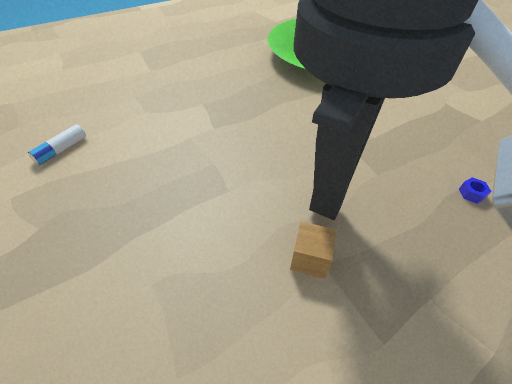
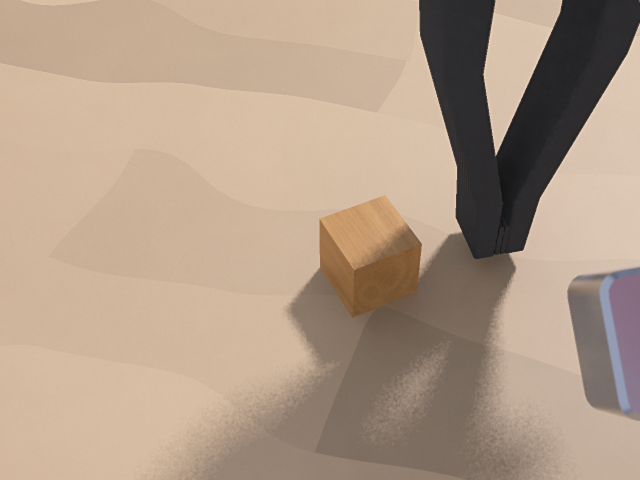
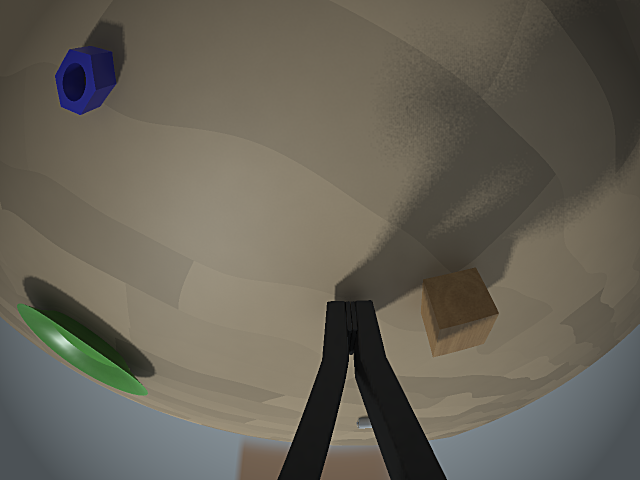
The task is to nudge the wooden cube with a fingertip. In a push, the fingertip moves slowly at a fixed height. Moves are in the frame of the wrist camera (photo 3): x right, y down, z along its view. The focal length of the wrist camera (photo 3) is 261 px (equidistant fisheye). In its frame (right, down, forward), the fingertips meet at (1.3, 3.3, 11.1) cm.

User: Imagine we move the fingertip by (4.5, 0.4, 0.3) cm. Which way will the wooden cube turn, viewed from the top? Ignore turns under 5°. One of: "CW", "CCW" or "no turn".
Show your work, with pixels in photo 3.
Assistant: The push goes from (348, 316) to (438, 317).
In photo 3, it goes mostly right.
The center of mass is at (455, 313). Projected to the push's height, it's at (451, 301).
The push's line passes below the center of mass.
Pushing right, below the center of mass, turns it counterclockwise.
Answer: CCW

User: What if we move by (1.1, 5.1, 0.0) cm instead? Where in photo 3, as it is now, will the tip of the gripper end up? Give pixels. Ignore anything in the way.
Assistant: (367, 408)

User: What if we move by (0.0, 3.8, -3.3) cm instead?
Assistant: (353, 431)

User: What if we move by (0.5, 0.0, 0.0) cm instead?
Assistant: (359, 315)

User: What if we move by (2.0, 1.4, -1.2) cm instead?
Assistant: (397, 353)
